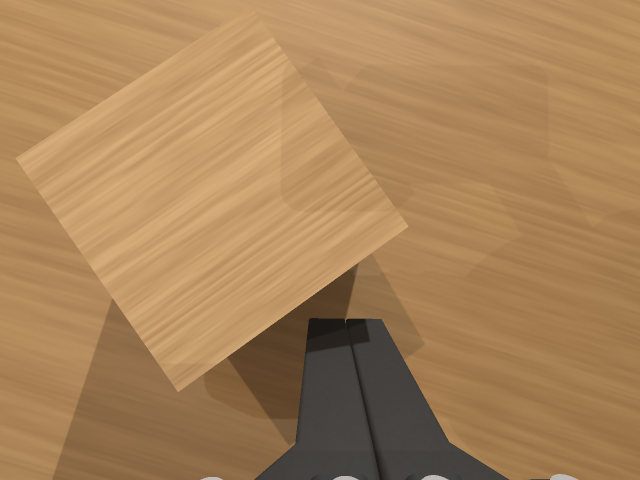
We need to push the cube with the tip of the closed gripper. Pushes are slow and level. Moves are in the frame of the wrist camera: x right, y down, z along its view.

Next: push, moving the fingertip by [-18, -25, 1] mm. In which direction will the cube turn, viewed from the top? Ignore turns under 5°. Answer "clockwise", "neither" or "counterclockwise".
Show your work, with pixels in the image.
The push goes from [343, 361] to [273, 261].
In the image, it goes mostly up.
The center of mass is at [240, 211].
The push's line passes through the center of mass.
Pushing up, through the center of mass, slides it with almost no turn.
Answer: neither
